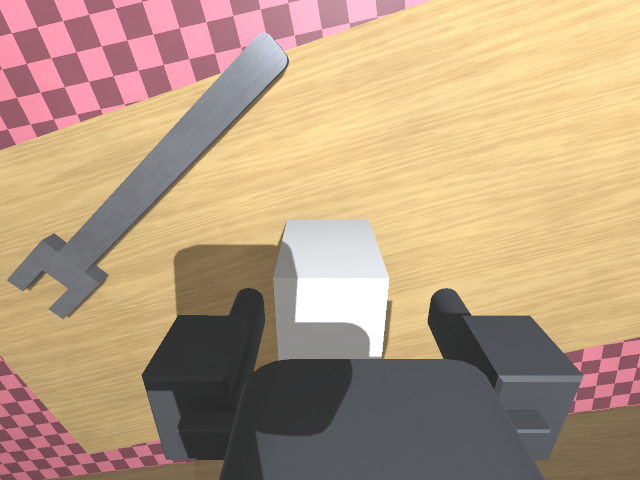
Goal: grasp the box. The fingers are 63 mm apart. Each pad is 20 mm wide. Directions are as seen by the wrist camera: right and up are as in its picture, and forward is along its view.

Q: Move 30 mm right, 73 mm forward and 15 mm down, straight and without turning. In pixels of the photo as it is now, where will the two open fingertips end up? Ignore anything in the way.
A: (334, 309) and (440, 309)

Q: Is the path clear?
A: No.

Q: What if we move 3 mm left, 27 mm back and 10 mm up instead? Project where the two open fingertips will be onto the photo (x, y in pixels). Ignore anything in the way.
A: (240, 295) and (446, 295)

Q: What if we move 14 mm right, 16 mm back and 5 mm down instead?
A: (298, 333) and (484, 333)

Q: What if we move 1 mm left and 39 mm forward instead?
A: (275, 293) and (402, 293)

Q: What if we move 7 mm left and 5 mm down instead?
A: (245, 321) and (409, 321)

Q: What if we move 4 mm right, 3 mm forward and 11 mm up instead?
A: (274, 280) and (435, 280)

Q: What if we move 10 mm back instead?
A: (260, 314) and (437, 315)

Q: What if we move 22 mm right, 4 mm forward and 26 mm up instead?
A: (320, 241) and (479, 241)
